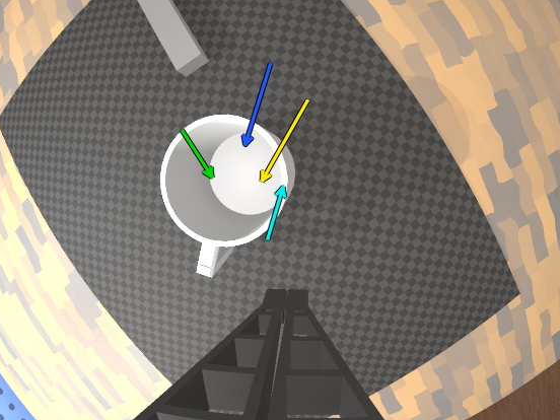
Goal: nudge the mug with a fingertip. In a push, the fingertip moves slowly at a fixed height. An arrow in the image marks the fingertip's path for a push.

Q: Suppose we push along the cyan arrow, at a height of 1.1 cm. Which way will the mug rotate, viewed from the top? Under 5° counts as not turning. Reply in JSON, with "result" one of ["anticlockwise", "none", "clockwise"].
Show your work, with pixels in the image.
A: The push goes from (267, 238) to (282, 187).
In the image, it goes mostly up.
The center of mass is at (238, 183). Projected to the push's height, it's at (245, 180).
The push's line passes right of the center of mass.
Pushing up, right of the center of mass, turns it counterclockwise.
Answer: {"result": "anticlockwise"}
